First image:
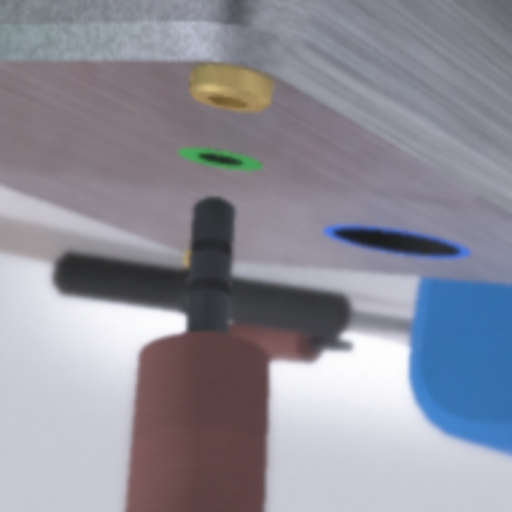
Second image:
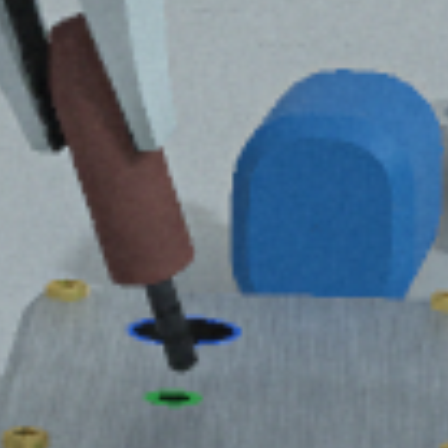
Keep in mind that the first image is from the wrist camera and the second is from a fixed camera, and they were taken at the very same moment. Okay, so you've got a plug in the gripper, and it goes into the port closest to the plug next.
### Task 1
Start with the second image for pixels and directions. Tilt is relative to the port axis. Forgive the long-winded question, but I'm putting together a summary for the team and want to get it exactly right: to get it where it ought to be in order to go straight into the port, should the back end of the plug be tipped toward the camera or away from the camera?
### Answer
Away

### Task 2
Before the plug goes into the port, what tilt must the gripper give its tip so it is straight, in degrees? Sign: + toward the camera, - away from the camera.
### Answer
+13°

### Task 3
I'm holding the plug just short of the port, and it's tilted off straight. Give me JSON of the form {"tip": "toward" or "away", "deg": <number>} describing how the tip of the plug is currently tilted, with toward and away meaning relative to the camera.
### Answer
{"tip": "away", "deg": 13}

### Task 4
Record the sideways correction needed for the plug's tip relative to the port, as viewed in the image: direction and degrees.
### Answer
Left, 17°

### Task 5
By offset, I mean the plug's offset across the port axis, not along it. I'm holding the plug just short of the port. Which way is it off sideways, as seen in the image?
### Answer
Right.

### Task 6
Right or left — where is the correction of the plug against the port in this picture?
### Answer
Left

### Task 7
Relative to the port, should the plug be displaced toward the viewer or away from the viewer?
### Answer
Toward the viewer

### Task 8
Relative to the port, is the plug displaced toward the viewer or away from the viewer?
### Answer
Away from the viewer
